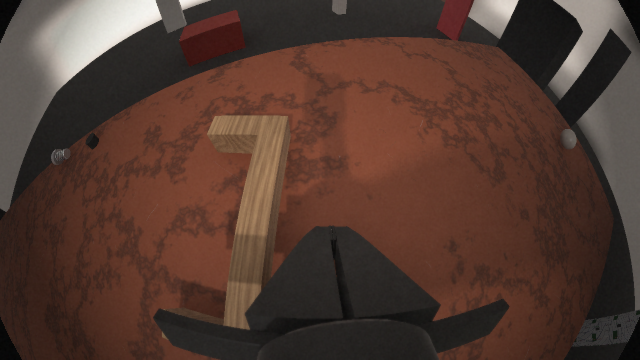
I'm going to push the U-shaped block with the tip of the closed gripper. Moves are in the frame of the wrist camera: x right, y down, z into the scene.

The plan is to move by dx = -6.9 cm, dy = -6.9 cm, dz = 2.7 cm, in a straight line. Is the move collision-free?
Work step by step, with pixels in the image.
Path of the gripper's tip: [330, 235] to [239, 135]
Height above the table: 1.1 cm to 1.6 cm
After 2.5 cm, a finger hits the U-shaped block at [265, 242].
Answer: No.
